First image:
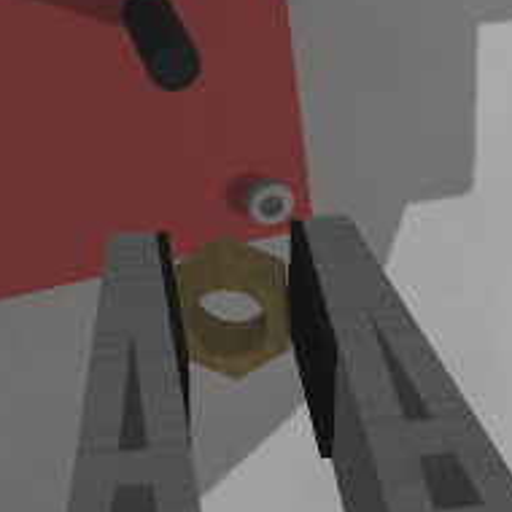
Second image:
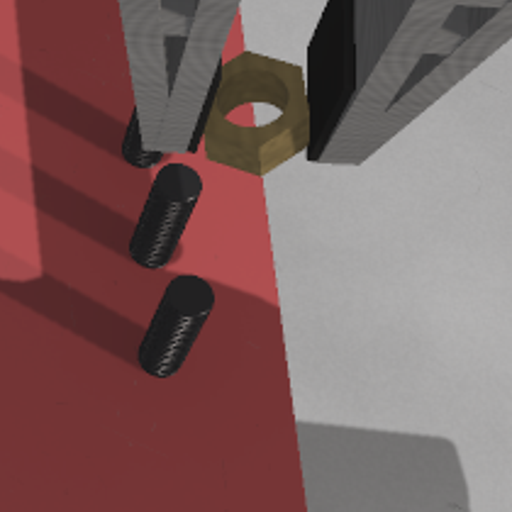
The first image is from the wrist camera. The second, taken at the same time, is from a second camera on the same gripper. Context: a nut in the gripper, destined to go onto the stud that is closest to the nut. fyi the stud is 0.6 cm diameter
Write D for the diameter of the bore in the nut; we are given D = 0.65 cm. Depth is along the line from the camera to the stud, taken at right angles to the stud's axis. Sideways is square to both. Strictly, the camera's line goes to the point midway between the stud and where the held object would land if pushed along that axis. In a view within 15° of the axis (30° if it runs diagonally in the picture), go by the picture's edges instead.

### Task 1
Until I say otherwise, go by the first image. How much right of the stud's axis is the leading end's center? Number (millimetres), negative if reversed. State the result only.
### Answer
-4.3
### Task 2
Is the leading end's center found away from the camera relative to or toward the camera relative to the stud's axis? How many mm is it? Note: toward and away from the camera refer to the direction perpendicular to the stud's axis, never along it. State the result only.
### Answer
away, 2.4 mm
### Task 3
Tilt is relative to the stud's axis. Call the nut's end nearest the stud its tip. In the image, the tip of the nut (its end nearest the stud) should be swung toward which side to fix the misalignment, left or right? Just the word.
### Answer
left
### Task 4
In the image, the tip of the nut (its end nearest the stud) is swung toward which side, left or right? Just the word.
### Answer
right
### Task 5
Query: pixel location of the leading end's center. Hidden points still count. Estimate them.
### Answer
[232, 289]
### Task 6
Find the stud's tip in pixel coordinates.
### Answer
[175, 67]
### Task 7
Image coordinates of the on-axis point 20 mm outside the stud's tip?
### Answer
[219, 152]
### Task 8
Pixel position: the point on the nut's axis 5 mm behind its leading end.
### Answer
[228, 323]
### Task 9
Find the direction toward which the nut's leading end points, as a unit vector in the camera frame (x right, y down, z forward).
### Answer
[0.11, -0.32, 0.94]
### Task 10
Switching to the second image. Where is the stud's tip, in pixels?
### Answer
[191, 294]
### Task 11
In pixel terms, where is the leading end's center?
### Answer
[254, 130]
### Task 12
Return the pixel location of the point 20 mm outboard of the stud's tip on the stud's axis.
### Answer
[236, 202]
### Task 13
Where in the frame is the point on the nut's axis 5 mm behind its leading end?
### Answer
[252, 98]
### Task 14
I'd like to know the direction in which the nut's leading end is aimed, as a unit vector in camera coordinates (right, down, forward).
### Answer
[0.19, 0.48, 0.86]
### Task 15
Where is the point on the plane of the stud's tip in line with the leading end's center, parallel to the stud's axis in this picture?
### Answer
[164, 319]
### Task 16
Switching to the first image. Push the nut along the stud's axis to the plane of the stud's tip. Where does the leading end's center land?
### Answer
[148, 103]
